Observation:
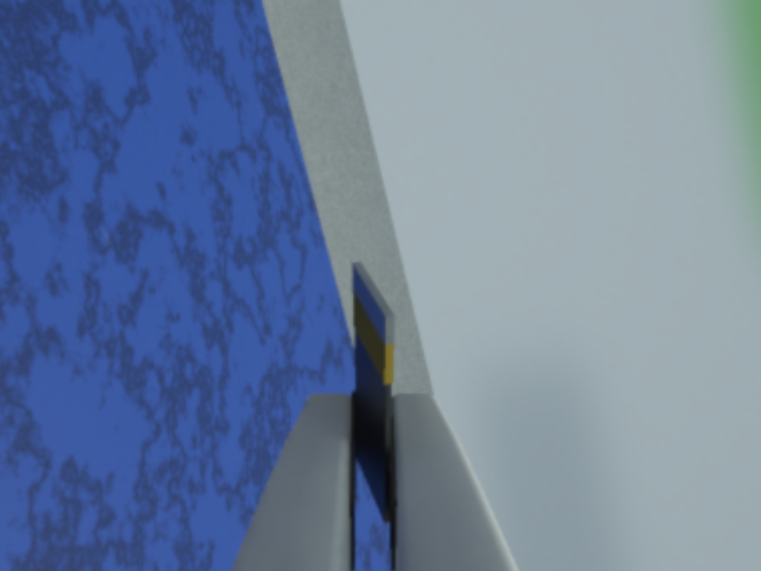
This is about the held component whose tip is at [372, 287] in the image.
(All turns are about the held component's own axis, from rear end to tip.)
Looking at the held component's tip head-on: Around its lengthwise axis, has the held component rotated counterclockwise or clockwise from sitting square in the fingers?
counterclockwise
